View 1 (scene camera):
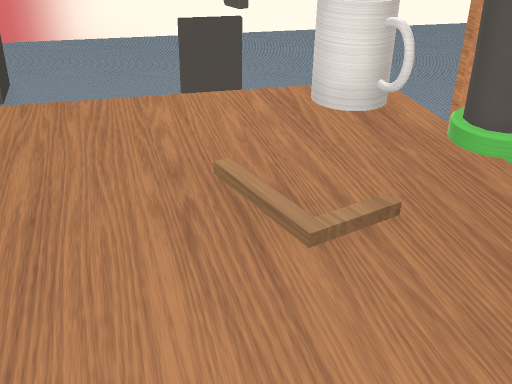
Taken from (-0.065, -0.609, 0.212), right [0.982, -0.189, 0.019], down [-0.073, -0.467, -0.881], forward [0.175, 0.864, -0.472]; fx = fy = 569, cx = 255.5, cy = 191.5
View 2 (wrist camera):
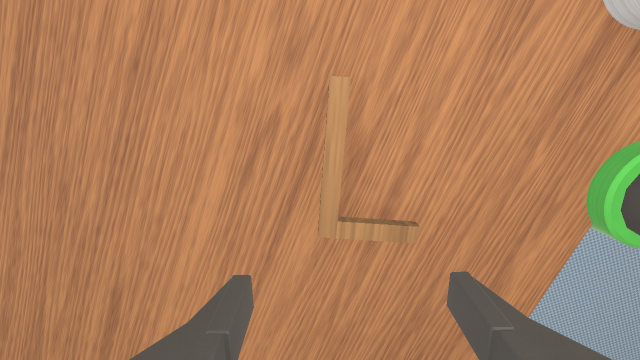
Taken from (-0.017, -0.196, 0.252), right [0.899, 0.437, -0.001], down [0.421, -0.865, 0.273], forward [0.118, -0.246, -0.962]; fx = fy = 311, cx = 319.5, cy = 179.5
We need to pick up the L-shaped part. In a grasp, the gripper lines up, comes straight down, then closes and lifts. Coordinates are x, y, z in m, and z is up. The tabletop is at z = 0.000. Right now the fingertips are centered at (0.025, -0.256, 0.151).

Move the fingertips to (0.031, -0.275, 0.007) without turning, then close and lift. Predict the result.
It's held firmly, and lifts cleanly.

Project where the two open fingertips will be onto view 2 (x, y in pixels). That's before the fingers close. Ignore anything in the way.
(286, 206) and (373, 204)

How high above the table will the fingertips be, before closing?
0.007 m

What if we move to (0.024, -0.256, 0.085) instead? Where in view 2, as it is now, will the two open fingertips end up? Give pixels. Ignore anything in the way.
(274, 220) and (400, 218)

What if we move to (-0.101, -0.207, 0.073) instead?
(99, 39) and (236, 37)
